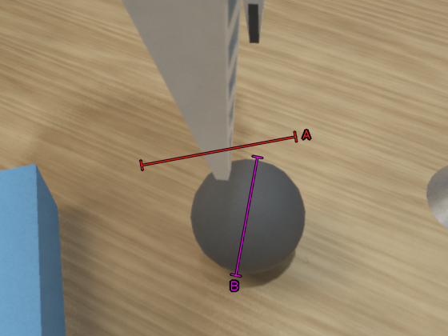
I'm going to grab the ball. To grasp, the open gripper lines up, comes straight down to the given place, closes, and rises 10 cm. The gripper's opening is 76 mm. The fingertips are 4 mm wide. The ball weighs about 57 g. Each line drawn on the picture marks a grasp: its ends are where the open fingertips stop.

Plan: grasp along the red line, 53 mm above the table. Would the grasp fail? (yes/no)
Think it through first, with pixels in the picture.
Open fingertips: (141, 165) and (295, 136)
Way in: clear.
Between the pads: nothing. They close 7 mm short of it.
Answer: yes
